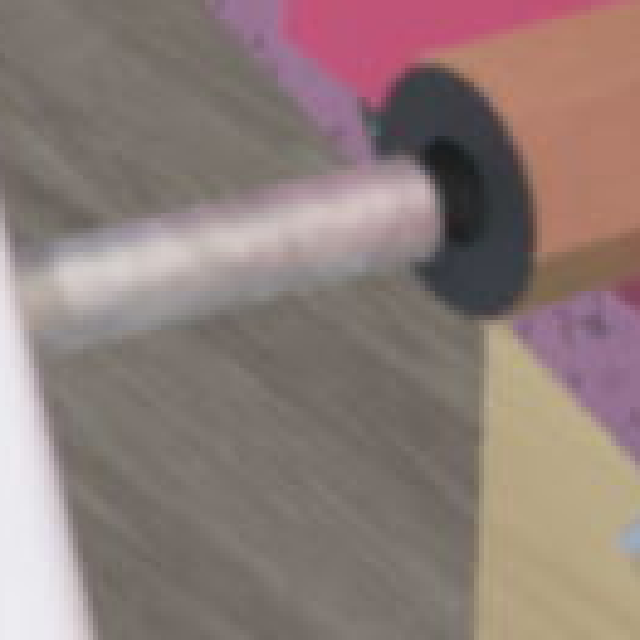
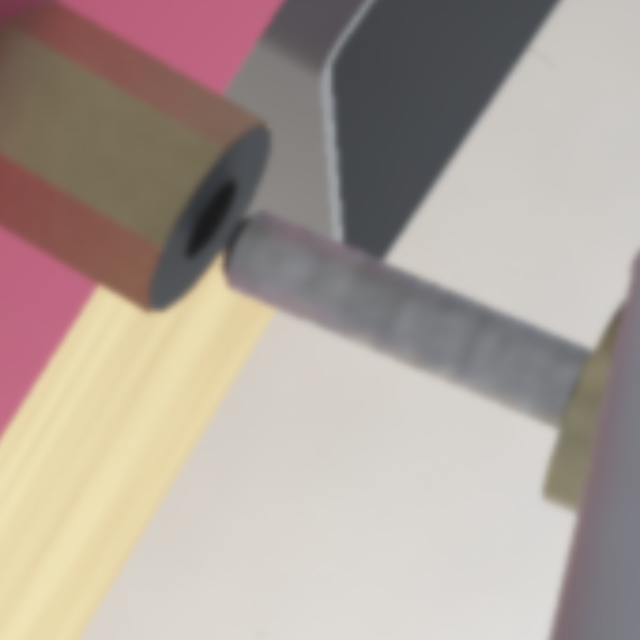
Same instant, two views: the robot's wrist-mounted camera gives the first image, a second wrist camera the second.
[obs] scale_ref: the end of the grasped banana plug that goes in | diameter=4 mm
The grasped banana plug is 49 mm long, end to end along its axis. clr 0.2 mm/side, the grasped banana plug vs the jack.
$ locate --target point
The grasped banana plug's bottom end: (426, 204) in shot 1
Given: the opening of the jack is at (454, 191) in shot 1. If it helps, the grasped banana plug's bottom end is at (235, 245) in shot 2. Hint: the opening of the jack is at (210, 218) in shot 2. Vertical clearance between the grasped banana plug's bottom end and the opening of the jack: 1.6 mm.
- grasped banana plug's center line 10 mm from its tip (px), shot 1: (182, 265)
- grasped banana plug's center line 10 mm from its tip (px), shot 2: (431, 328)

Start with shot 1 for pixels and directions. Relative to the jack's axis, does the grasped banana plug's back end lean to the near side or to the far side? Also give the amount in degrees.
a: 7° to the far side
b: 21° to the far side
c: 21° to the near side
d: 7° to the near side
a

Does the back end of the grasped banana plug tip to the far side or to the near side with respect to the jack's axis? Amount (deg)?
7° to the far side

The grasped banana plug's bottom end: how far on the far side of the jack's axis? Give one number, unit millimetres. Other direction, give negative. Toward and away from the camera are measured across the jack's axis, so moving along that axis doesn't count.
-0.5
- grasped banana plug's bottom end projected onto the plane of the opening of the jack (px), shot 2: (205, 228)

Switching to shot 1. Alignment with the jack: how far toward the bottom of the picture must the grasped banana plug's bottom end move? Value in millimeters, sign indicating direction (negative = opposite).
-0.2

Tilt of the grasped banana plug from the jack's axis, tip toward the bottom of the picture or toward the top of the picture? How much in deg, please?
3° down

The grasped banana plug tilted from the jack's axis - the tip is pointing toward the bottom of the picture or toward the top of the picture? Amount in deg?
3° down
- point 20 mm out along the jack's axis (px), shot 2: (581, 435)
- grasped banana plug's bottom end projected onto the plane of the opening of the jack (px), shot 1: (462, 193)

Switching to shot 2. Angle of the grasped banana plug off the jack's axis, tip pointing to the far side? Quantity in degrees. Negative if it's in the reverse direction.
2
